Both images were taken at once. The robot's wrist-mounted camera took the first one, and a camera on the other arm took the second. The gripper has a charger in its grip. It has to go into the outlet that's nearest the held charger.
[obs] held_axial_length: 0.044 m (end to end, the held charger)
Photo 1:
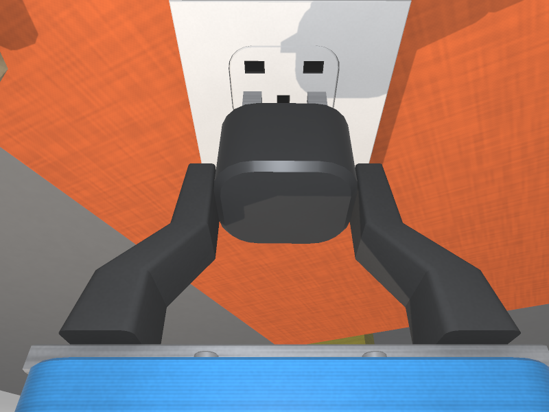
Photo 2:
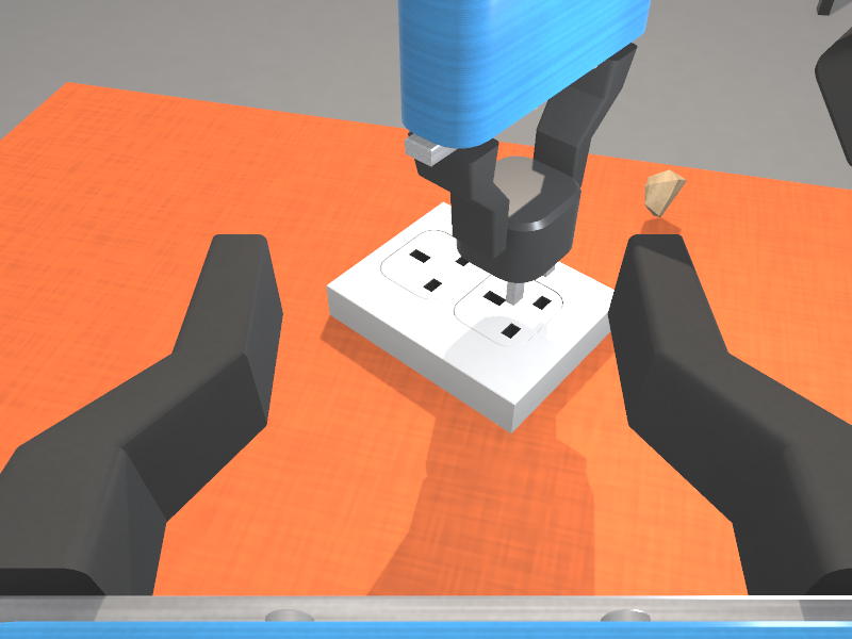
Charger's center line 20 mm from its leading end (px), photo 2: (515, 237)
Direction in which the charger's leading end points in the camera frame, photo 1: [0.01, -0.78, 0.62]
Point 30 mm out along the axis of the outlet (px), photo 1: (284, 140)
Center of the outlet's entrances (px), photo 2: (508, 306)
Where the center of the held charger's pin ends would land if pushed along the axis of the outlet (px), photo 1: (283, 88)
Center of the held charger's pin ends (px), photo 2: (511, 275)
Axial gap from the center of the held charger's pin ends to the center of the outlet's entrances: 17.3 mm
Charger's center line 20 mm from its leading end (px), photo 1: (284, 155)

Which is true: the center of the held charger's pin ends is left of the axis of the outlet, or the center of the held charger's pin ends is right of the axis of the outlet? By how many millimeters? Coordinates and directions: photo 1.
0.0 mm
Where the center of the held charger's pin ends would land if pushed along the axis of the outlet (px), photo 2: (508, 306)
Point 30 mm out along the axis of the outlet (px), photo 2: (513, 252)
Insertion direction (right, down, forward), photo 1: [0.00, -0.78, 0.62]
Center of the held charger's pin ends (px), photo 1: (284, 117)
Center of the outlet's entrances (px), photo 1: (283, 88)
